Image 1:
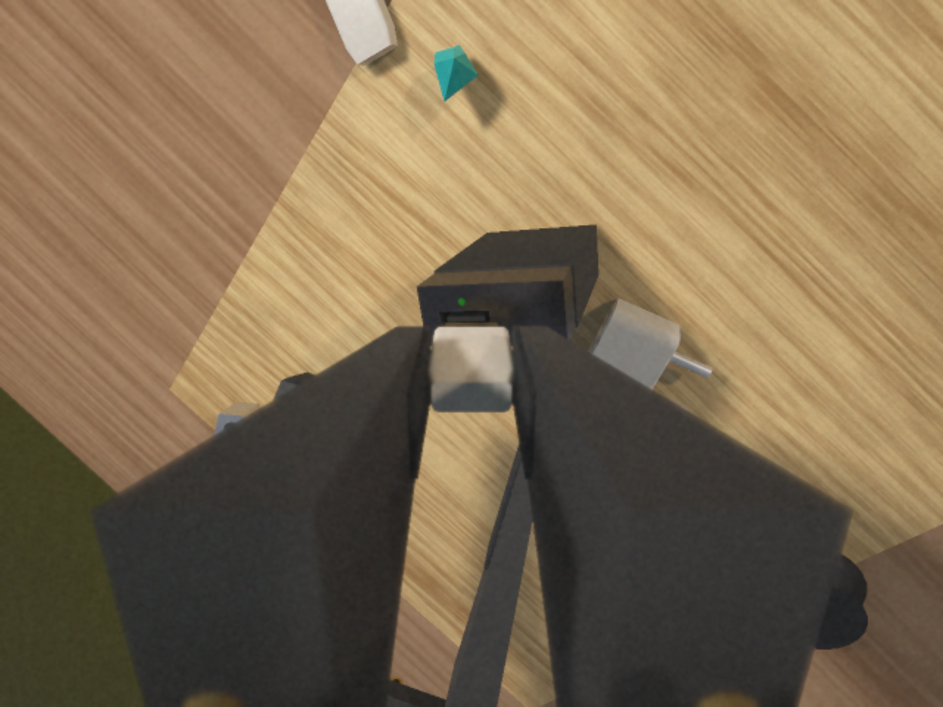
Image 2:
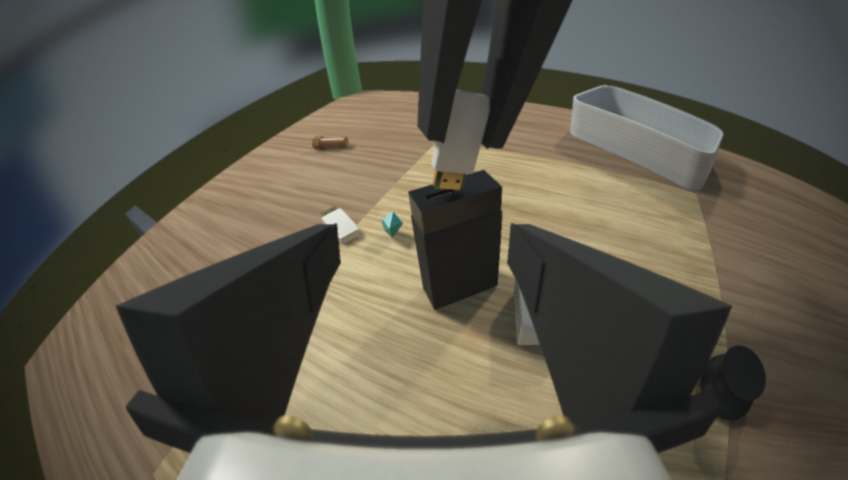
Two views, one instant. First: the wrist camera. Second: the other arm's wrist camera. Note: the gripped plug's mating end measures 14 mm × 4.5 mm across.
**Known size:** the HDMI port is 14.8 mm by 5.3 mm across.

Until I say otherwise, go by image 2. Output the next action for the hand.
Swing the gripped plug's back end 16° to the left and 9° toward the viewer, pivoting on its tip. Twist it 7° anticlockwise, as seen from its back end. Shift the gripped plug 3.4 mm to the left. Then slide it straight in.
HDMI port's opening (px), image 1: (464, 320)
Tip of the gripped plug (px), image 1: (471, 330)
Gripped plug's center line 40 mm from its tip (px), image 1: (471, 389)
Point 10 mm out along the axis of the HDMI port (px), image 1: (452, 332)
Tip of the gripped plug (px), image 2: (448, 187)
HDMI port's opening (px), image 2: (441, 194)
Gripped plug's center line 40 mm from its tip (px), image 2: (468, 102)
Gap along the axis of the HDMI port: 3.9 mm
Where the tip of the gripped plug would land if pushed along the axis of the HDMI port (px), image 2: (448, 194)
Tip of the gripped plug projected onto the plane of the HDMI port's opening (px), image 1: (475, 325)
